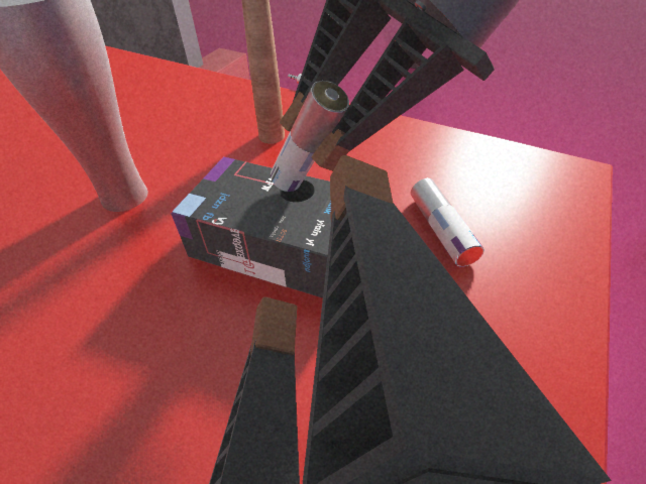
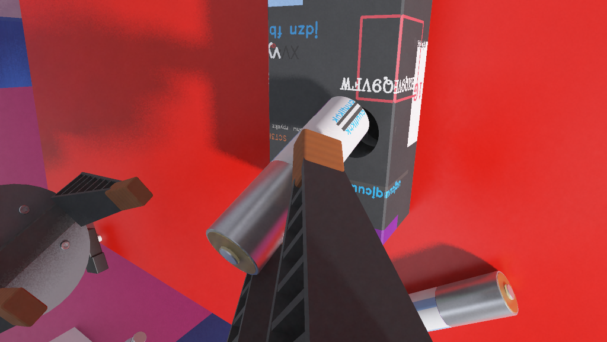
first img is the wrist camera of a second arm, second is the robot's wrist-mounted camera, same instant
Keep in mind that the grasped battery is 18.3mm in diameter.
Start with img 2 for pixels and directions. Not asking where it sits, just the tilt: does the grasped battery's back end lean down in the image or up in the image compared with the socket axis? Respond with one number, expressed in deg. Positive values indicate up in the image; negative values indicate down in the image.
-22
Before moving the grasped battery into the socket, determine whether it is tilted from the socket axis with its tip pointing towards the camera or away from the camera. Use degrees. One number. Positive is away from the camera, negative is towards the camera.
-17
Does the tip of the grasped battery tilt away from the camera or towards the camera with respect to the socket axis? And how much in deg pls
17° towards
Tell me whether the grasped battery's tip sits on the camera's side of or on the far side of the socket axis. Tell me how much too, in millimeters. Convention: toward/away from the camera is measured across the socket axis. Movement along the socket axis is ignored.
2.9 mm to the camera's side
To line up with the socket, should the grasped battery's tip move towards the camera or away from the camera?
Away
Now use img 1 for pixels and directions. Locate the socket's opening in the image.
(297, 190)
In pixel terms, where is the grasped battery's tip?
(285, 178)
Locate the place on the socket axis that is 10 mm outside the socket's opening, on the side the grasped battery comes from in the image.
(295, 176)
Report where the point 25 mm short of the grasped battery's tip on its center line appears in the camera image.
(300, 151)
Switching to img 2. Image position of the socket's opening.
(353, 132)
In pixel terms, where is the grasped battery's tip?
(347, 117)
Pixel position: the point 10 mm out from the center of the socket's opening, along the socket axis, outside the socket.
(342, 136)
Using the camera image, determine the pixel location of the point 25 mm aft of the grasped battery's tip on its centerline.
(310, 160)
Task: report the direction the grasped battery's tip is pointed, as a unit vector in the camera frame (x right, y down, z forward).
[0.54, -0.64, 0.55]
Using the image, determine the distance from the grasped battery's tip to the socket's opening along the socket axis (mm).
6.9
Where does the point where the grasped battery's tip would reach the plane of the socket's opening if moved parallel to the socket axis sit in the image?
(354, 114)
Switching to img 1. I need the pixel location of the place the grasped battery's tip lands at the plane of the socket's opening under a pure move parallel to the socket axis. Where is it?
(286, 187)
